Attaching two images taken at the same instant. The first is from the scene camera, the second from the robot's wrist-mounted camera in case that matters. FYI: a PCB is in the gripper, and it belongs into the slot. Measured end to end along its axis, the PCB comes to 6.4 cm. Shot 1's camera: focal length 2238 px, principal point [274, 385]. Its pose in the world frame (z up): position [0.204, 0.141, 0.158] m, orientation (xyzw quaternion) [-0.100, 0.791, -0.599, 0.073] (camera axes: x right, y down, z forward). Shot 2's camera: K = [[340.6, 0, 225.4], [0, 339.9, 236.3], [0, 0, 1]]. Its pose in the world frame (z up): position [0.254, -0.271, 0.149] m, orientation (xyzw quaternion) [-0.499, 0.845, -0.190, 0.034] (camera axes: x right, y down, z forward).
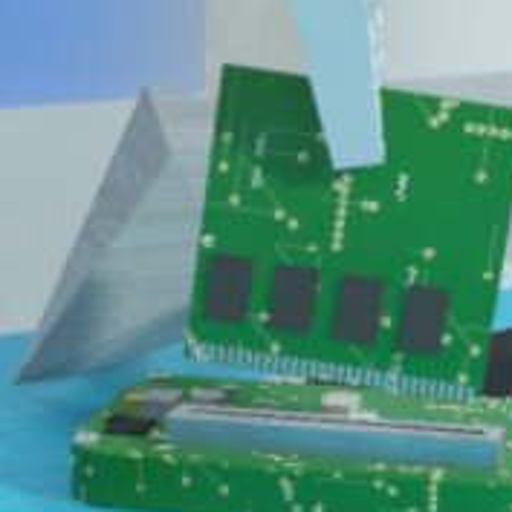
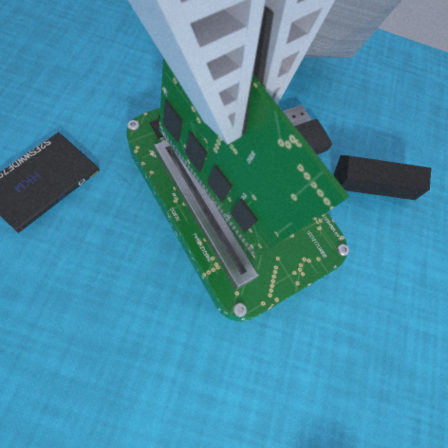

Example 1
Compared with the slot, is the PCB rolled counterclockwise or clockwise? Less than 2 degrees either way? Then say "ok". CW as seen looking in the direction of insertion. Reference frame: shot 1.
counterclockwise
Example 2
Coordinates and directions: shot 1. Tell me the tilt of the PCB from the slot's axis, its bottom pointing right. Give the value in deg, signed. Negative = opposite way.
-8
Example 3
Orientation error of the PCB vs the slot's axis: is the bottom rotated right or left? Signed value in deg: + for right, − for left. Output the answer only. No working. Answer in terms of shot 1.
-8
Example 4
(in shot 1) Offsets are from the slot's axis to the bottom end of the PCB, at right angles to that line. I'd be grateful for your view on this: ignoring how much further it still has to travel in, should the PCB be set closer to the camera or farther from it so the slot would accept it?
closer
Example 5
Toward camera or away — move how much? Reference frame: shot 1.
1.9 mm toward the camera.
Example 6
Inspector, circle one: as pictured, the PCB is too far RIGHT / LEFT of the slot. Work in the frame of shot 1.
Left
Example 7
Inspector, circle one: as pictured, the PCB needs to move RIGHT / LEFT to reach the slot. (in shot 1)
Right
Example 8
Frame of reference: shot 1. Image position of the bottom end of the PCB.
[330, 380]
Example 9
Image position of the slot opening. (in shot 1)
[334, 421]
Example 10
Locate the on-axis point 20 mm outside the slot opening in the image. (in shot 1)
[335, 331]
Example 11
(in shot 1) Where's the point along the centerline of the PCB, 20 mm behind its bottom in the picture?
[344, 291]
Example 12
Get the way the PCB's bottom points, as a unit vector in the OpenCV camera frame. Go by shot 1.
[-0.14, 0.95, 0.28]
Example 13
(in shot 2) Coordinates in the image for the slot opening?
[203, 206]
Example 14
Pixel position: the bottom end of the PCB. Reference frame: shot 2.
[207, 192]
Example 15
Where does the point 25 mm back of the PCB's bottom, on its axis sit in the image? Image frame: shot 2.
[220, 163]
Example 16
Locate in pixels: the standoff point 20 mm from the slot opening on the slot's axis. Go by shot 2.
[207, 182]
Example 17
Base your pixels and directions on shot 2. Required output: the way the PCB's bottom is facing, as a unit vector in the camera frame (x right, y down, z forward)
[-0.22, 0.25, 0.94]
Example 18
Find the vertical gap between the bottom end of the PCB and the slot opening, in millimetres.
8.6
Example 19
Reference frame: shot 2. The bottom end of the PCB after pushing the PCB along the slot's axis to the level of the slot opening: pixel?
[205, 202]
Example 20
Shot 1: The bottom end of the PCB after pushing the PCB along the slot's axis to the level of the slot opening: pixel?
[330, 418]
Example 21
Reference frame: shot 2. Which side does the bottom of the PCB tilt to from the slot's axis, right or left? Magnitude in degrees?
6 degrees left
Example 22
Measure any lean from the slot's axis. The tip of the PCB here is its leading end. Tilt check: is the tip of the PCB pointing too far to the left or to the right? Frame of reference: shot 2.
left
